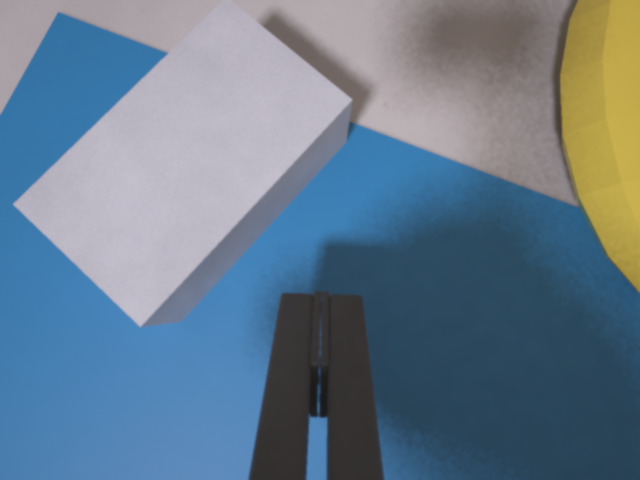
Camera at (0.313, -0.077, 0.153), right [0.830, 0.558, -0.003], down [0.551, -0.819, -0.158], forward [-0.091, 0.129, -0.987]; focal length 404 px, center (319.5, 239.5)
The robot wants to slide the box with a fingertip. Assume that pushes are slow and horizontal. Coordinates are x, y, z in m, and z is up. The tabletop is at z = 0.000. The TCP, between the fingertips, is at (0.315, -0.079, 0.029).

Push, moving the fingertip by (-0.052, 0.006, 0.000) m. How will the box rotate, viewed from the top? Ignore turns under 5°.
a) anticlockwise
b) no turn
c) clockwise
c
